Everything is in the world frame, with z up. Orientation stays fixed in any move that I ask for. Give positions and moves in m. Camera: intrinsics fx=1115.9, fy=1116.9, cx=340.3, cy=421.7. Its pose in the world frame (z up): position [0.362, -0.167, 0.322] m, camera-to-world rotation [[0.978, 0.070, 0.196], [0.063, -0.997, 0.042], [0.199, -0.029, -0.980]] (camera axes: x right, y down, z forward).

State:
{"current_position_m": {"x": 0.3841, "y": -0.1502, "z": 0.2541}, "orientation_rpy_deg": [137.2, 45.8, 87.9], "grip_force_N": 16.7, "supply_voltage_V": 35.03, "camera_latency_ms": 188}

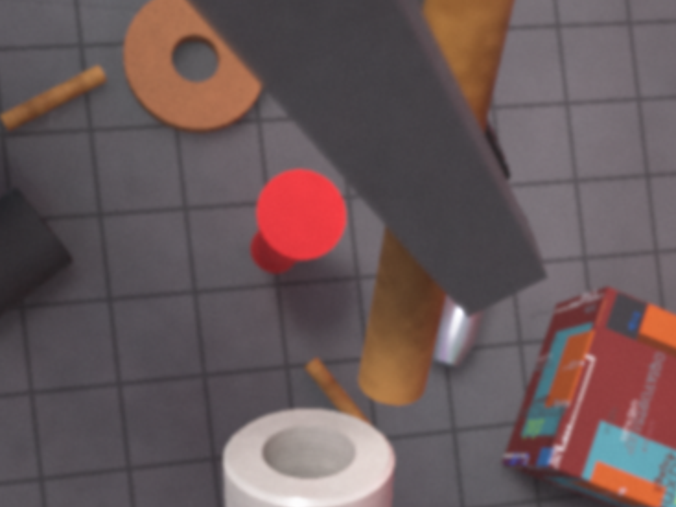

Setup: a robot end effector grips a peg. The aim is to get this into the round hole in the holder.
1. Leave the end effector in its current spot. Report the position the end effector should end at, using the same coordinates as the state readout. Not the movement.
{"x": 0.3841, "y": -0.1502, "z": 0.2541}
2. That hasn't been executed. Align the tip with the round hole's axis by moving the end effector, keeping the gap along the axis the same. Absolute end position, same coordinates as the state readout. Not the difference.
{"x": 0.3778, "y": -0.1530, "z": 0.2565}
